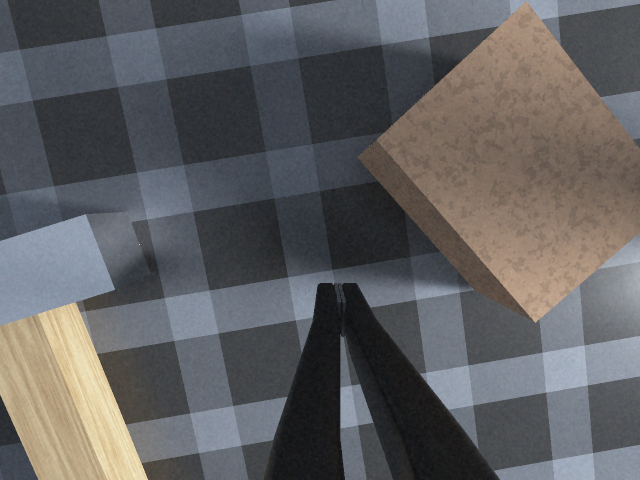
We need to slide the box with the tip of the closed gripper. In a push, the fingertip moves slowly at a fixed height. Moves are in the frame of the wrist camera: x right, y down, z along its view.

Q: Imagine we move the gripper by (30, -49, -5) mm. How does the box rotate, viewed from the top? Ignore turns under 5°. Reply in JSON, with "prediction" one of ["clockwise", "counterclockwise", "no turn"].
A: {"prediction": "clockwise"}

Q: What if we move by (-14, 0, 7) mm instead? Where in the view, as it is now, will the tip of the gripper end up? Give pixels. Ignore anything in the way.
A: (298, 295)

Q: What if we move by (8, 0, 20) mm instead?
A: (355, 290)

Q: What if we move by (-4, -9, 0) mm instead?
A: (326, 274)

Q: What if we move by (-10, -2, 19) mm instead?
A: (309, 286)

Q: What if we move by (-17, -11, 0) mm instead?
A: (289, 266)
